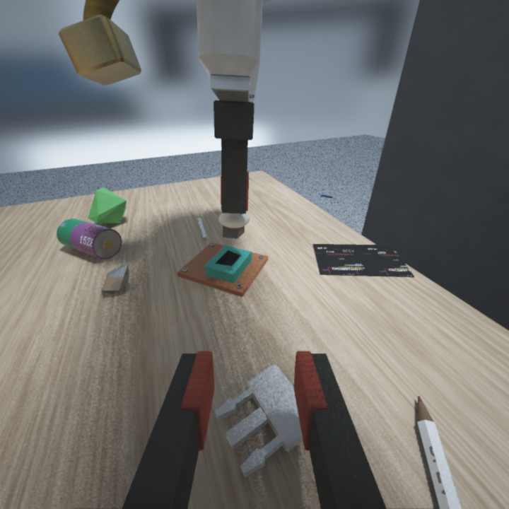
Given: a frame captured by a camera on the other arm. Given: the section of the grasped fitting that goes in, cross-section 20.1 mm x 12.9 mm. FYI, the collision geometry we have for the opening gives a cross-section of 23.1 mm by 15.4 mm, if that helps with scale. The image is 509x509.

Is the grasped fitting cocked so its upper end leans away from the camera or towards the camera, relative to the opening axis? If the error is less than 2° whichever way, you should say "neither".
away
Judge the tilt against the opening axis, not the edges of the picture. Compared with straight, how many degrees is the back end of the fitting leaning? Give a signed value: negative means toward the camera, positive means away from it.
+9°
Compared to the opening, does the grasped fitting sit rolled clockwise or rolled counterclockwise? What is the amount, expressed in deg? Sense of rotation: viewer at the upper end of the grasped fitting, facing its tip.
counterclockwise, 7°
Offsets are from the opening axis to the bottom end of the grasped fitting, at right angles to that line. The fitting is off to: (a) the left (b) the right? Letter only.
b
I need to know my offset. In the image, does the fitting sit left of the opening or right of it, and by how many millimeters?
Right of it, 6.8 mm
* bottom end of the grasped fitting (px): (234, 234)
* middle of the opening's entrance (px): (228, 258)
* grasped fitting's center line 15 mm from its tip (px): (234, 218)
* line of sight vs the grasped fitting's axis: 69°
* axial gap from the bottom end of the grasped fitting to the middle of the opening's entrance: 27.7 mm
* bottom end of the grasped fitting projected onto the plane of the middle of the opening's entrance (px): (236, 260)
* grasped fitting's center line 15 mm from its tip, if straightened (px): (233, 219)
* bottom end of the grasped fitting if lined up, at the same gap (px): (226, 233)
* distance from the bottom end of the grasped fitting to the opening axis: 8.0 mm
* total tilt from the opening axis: 10°
